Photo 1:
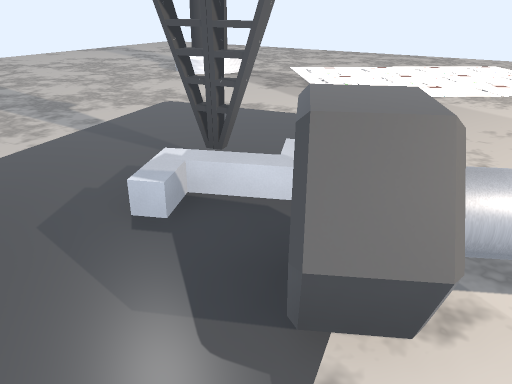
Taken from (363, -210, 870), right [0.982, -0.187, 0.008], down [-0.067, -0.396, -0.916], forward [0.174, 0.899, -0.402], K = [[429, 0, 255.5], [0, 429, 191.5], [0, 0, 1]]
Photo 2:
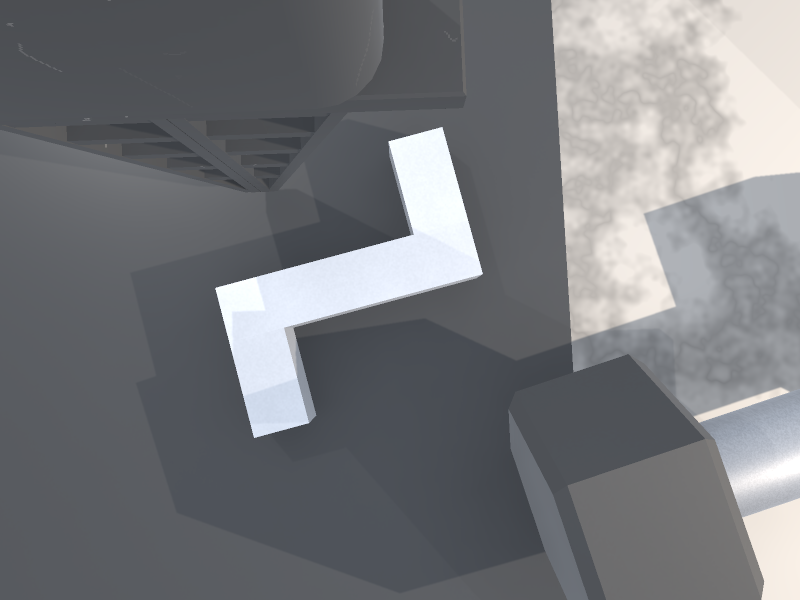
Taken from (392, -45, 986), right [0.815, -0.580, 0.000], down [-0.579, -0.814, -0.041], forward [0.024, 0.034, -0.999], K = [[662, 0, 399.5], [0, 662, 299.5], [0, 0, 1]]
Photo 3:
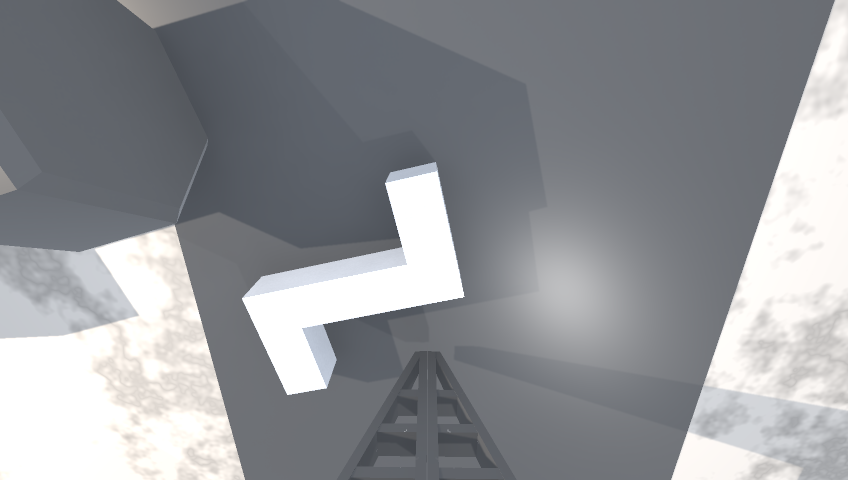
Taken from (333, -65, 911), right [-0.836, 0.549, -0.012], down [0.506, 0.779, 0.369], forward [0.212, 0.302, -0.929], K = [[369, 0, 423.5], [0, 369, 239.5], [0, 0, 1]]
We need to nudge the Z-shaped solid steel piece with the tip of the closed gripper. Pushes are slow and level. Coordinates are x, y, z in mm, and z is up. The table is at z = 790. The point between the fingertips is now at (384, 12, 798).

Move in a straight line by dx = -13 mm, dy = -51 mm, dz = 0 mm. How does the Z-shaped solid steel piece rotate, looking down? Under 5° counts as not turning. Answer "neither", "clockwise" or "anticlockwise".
anticlockwise
